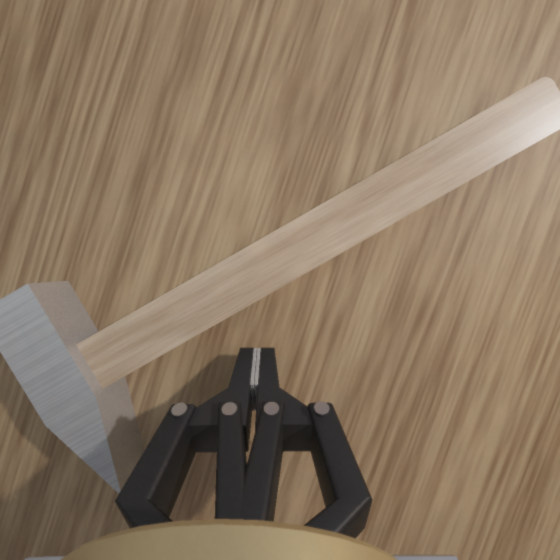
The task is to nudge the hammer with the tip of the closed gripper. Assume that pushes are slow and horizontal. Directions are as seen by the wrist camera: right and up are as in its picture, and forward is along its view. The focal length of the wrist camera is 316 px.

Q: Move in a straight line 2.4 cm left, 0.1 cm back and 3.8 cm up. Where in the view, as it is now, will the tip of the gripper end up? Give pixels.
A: [195, 264]

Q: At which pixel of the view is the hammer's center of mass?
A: [104, 351]

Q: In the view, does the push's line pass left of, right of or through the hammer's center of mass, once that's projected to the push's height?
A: Right of it

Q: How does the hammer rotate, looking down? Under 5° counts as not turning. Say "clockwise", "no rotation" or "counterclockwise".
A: counterclockwise
